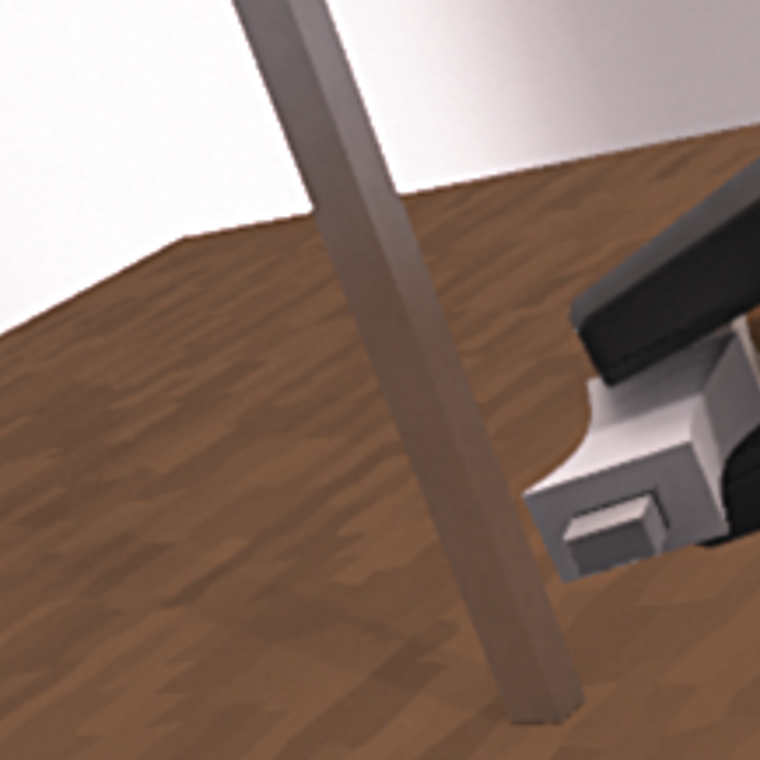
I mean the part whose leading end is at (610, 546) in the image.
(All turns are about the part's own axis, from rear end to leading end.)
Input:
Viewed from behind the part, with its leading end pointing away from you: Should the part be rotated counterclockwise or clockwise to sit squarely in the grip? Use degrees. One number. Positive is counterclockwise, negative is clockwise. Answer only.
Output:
-6
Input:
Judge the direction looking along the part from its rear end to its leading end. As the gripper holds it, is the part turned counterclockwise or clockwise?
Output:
counterclockwise
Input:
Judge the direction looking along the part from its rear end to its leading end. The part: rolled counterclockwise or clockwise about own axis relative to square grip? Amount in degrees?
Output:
counterclockwise, 6°
